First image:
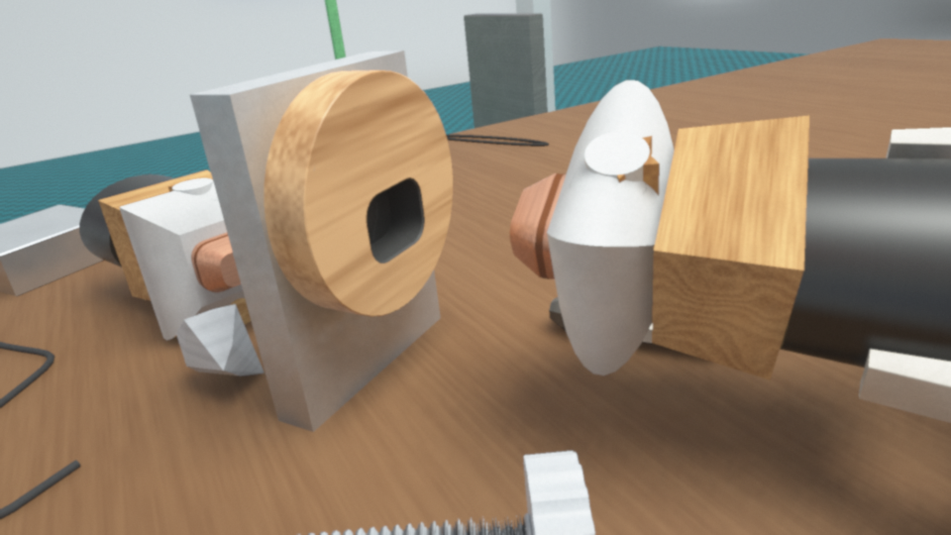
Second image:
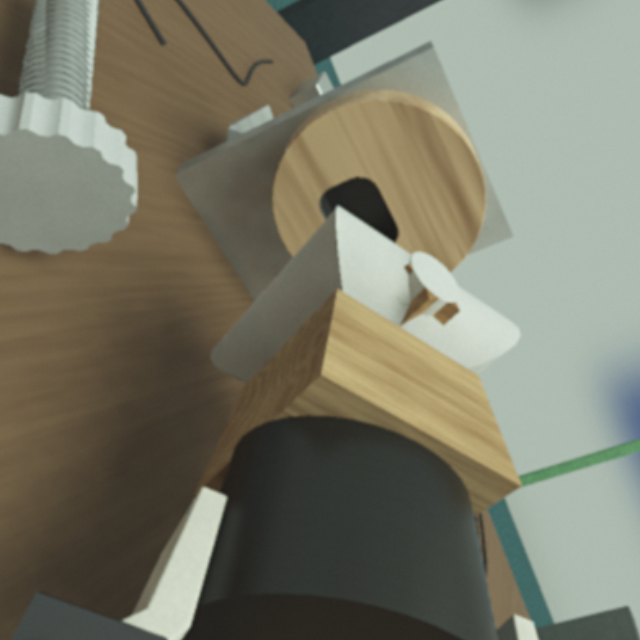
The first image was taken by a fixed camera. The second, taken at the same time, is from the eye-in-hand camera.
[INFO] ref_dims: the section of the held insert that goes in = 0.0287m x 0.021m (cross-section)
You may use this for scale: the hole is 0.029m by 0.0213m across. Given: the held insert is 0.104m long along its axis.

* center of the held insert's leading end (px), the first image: (520, 222)
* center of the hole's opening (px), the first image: (397, 219)
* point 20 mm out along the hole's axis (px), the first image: (451, 225)
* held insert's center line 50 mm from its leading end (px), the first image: (701, 241)
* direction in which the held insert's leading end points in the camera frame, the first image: [-0.93, -0.13, 0.34]
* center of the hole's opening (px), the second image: (359, 219)
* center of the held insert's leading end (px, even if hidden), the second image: (364, 280)
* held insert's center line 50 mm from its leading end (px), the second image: (357, 411)
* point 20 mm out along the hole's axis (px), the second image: (357, 243)
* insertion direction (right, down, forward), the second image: [0.04, -0.44, 0.90]
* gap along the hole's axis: 42.4 mm
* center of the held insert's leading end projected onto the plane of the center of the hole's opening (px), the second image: (367, 222)
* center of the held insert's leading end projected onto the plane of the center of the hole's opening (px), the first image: (400, 210)
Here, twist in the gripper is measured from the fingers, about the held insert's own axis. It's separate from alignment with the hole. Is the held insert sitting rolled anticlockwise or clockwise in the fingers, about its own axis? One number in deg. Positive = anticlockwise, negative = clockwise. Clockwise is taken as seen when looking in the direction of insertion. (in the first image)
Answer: -9
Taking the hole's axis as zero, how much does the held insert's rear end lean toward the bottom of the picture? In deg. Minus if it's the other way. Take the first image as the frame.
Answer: 0
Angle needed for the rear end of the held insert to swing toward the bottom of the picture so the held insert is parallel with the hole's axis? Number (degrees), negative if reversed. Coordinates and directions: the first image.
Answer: 0
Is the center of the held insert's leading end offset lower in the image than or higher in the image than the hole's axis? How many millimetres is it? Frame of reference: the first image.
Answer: higher, 3.0 mm
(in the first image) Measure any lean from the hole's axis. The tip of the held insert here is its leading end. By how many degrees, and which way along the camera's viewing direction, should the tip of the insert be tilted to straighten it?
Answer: 8° away from the camera
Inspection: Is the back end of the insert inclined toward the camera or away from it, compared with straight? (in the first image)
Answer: The back end is inclined 8° away from the camera.
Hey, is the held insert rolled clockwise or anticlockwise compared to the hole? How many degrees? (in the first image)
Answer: anticlockwise, 26°
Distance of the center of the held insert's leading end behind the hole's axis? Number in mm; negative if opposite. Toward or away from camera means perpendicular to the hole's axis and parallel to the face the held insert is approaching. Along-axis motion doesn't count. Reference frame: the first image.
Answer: 1.3
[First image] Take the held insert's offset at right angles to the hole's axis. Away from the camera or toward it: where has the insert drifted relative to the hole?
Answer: Away from it
